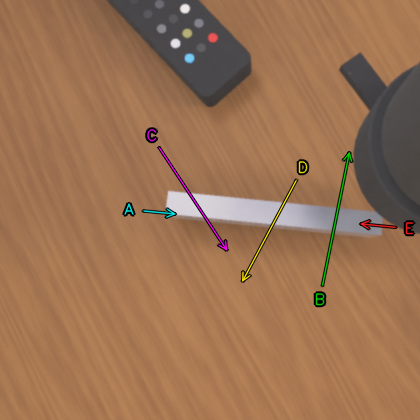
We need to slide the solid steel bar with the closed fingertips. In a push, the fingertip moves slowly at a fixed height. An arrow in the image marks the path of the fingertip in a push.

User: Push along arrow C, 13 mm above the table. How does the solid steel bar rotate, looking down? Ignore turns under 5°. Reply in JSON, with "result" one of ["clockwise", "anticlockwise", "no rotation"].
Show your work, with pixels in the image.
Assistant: The push goes from (159, 147) to (226, 249).
In the image, it goes mostly down.
The center of mass is at (273, 215).
The push's line passes left of the center of mass.
Pushing down, left of the center of mass, turns it counterclockwise.
Answer: {"result": "anticlockwise"}
